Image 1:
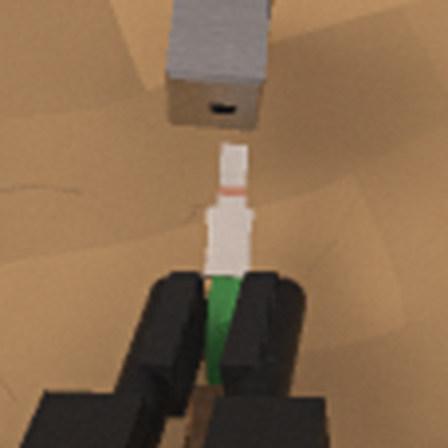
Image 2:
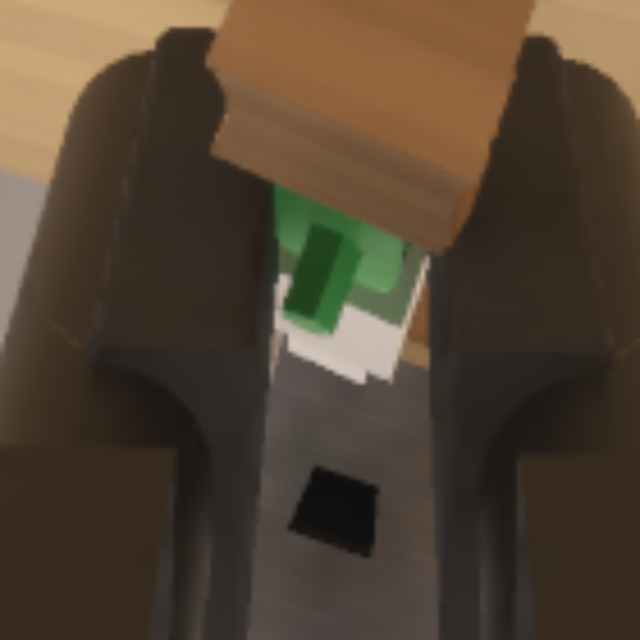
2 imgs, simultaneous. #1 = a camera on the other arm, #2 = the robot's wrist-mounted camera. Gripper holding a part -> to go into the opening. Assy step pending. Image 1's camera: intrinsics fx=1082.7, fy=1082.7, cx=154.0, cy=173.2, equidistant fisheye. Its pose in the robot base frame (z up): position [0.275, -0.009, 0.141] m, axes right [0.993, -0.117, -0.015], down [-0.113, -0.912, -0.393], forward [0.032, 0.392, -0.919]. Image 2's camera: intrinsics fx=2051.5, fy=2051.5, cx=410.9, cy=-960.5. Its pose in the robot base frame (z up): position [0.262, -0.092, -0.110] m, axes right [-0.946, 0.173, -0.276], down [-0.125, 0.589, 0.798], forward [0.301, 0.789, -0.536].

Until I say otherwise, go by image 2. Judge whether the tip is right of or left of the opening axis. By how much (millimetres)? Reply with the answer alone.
0 mm
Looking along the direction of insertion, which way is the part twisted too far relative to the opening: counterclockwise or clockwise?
clockwise
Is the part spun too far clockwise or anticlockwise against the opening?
clockwise
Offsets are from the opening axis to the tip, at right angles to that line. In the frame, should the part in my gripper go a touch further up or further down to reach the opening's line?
down
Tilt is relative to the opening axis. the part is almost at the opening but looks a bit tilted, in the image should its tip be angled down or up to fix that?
its tip should be angled up.
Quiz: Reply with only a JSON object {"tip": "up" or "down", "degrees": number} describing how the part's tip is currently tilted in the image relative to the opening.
{"tip": "down", "degrees": 10}
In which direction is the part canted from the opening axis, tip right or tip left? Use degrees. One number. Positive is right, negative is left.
-1
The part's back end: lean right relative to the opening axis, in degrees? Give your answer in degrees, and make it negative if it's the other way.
1
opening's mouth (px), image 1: [222, 109]
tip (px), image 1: [233, 146]
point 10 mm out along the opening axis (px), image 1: [219, 145]
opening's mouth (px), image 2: [338, 510]
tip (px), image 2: [335, 339]
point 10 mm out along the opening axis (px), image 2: [338, 516]
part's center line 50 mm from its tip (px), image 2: [358, 166]
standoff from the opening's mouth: 5 mm
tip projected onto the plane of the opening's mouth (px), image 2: [335, 340]
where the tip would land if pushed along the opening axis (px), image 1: [234, 129]
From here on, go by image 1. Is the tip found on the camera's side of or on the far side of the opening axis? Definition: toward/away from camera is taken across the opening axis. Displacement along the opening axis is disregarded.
far side
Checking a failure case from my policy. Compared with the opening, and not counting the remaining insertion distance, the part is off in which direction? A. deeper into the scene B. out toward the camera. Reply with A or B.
A
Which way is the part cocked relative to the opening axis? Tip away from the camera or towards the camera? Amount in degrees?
towards, 10°
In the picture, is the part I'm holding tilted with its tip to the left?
Yes
